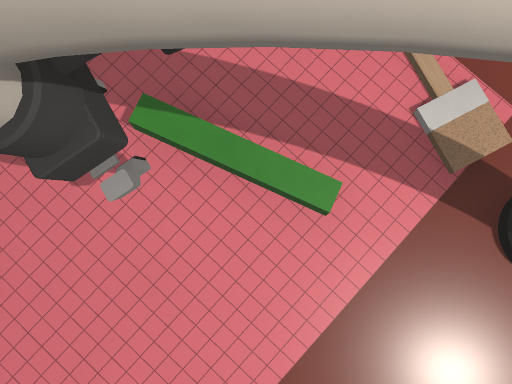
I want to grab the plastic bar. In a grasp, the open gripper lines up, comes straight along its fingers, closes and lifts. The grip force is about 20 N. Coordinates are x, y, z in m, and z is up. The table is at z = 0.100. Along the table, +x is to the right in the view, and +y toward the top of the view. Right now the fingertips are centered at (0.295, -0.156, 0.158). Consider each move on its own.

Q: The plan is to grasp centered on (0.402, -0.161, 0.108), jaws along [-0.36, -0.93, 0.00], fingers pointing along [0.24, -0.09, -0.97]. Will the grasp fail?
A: No.

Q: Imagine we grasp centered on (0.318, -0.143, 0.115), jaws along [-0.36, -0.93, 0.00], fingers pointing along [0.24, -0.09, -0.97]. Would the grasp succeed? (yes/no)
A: yes

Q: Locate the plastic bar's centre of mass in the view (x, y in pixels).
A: (235, 155)

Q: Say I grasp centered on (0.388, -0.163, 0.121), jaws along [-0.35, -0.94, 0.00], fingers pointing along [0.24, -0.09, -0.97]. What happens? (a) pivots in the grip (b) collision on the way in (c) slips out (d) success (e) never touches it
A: d

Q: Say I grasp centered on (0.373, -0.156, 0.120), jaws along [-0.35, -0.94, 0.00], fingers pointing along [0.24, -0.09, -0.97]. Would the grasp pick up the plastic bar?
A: Yes.

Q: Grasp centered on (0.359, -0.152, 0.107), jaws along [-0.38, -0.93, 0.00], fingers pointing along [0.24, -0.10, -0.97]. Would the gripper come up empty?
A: No.

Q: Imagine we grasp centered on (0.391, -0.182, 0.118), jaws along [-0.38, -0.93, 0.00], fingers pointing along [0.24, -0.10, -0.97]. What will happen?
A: It's held firmly, and lifts cleanly.
